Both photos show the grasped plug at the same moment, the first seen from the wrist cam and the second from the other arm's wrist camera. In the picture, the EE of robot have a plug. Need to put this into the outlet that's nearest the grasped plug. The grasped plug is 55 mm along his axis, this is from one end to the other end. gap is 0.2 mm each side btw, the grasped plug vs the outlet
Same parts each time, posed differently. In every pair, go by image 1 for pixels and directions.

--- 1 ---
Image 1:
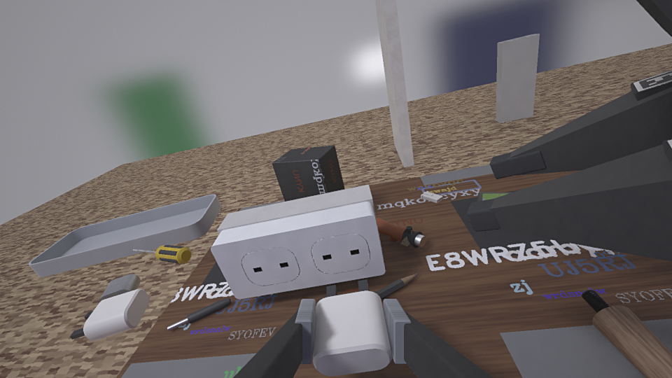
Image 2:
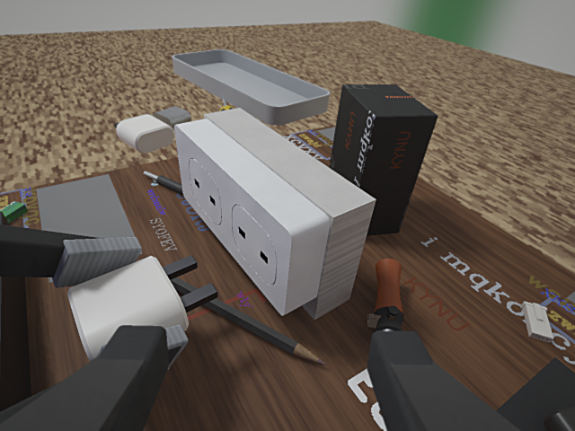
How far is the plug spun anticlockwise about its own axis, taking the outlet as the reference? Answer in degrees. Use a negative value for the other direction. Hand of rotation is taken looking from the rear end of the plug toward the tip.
0

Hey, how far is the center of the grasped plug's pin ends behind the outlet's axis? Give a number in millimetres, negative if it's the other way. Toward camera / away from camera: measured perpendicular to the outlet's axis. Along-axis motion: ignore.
3.3

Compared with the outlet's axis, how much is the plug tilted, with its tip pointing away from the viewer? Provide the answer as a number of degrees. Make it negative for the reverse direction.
-2
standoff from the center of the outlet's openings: 28.7 mm

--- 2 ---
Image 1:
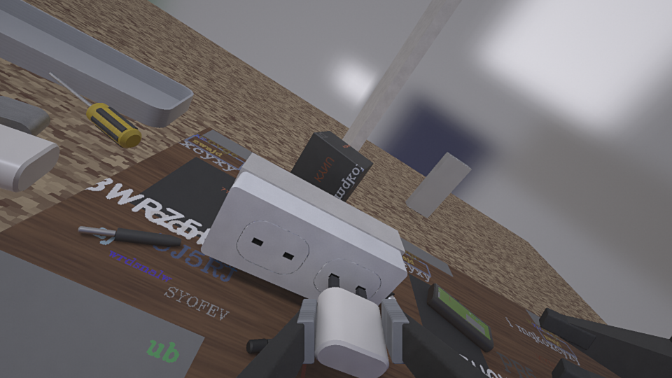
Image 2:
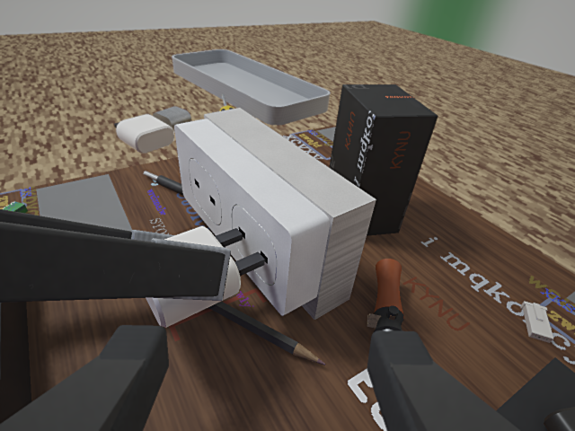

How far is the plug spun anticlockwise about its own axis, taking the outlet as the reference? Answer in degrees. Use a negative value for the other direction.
0

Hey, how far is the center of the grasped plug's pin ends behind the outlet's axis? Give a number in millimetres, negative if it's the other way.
0.0

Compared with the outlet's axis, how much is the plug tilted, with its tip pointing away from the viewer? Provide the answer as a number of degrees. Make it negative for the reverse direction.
0
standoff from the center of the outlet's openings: 1.1 mm

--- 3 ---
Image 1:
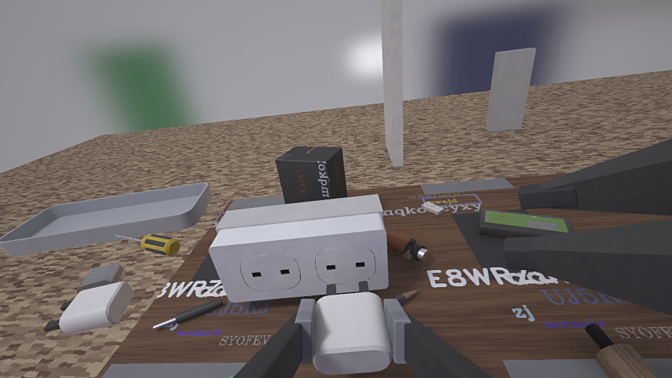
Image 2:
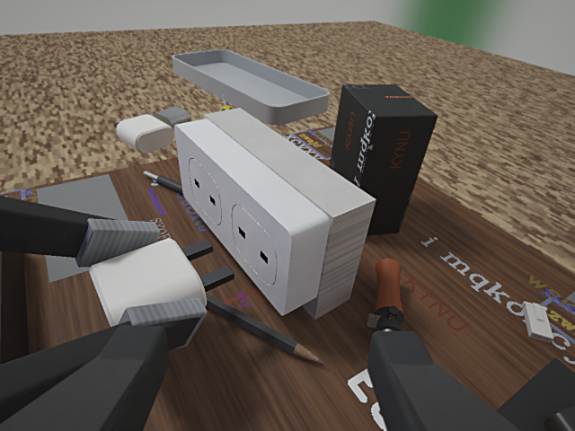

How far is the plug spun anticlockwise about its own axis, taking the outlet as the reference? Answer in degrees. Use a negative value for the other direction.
0

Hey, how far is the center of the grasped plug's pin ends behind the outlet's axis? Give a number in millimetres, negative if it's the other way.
0.0

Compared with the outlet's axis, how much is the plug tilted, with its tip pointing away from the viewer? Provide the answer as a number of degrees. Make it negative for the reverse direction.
0
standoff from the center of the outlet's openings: 18.5 mm

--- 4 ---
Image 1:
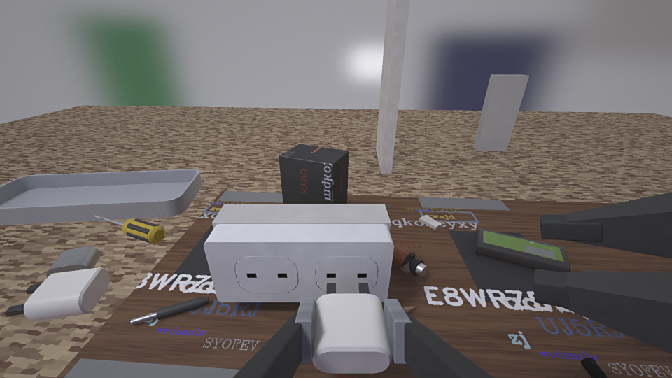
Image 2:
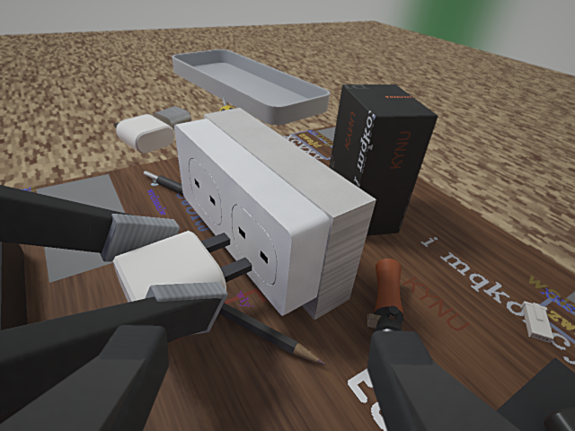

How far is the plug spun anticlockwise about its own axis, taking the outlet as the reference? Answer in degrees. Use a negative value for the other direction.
0

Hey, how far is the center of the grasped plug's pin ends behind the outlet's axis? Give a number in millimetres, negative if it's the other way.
0.0

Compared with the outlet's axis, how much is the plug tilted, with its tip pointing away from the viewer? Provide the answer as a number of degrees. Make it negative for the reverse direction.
0
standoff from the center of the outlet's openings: 8.5 mm
